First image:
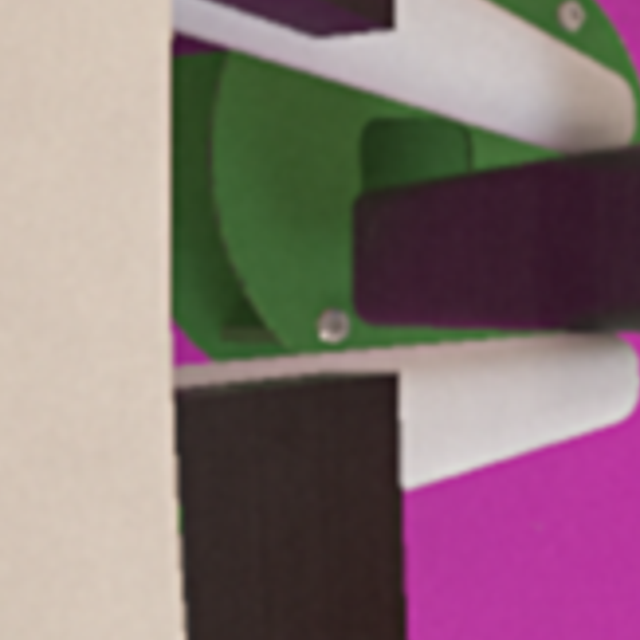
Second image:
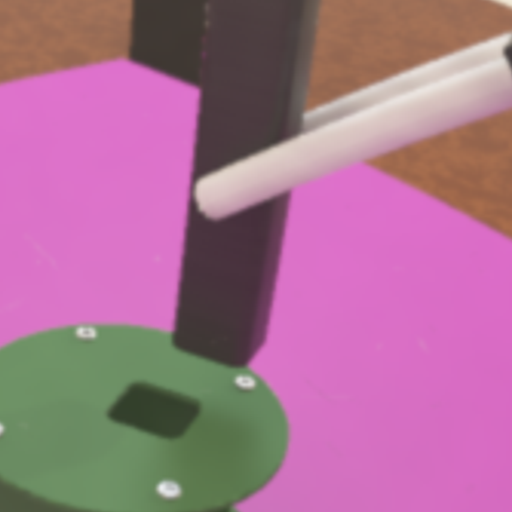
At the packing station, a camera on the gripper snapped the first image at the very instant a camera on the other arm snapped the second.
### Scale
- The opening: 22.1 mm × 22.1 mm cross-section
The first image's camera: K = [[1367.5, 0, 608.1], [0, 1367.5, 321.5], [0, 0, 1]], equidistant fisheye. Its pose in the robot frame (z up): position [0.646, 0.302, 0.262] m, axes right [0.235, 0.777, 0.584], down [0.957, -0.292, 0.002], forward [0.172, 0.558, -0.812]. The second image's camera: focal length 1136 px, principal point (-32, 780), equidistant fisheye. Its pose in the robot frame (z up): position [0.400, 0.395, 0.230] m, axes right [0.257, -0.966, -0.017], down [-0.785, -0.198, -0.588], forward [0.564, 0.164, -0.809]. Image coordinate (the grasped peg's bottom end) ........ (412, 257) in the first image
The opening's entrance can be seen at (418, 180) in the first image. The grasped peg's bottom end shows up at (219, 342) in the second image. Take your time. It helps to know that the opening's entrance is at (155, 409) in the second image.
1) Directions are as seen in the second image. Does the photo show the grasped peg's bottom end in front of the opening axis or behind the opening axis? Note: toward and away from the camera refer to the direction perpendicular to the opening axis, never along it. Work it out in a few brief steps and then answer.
The second image: tip at (219, 342), opening at (155, 409)
The first image: tip at (412, 257), opening at (418, 180)
Let g be the gap along the axis, d the offset away from the second image's camera, and s the offset to the right in the second image
s ≈ 14.7 mm
In the second image it looks 20.3 mm out along the axis: 0.82 g + 0.57 d - 0.02 s = 20.3
In the first image it looks 11.8 mm across the axis (down is positive): 0.99 d + 0.13 s = 11.8
Solving: g = 18.2 mm, d = 10.0 mm
So: behind

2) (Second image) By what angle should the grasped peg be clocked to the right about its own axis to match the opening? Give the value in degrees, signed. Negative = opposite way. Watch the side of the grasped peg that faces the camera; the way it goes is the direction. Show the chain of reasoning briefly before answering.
Across its tip, its midline runs from (183, 330) to (255, 354)
Matched to the opening, that would run from (183, 331) to (255, 354)
So it's rolled about 1° to the left
So: +1
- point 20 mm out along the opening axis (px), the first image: (476, 169)
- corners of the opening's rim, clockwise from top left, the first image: (359, 114), (472, 119), (474, 243), (361, 244)
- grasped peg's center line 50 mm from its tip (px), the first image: (593, 245)
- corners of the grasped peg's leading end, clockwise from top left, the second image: (197, 315), (267, 338), (242, 371), (168, 347)
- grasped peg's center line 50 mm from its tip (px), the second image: (243, 172)
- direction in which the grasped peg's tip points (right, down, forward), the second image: [0.01, 0.59, 0.81]
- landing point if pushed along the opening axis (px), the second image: (211, 397)
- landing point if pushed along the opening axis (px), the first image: (362, 261)
